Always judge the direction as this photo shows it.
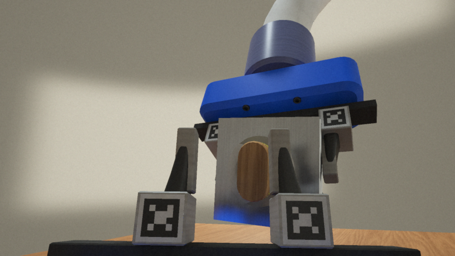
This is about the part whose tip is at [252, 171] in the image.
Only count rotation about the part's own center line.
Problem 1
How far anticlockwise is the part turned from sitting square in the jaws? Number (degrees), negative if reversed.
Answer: -6
